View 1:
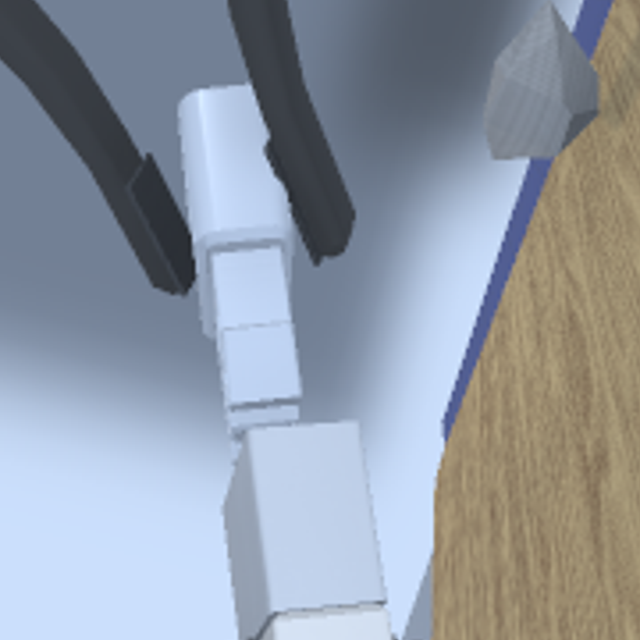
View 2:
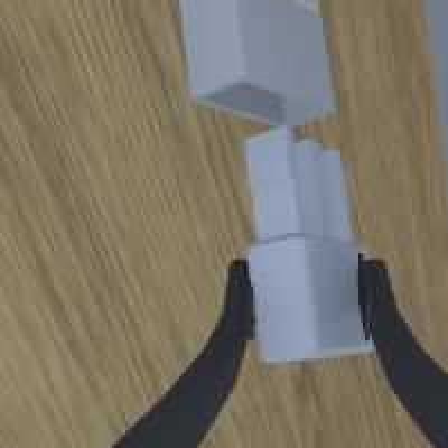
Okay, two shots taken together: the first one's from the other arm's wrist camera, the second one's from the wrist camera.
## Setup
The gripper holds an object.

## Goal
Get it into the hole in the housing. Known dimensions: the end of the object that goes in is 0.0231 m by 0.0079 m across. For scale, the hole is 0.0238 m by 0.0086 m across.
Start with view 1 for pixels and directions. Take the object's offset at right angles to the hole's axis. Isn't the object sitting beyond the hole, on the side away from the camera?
Yes
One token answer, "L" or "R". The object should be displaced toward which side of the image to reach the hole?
R
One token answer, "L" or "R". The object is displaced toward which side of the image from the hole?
L
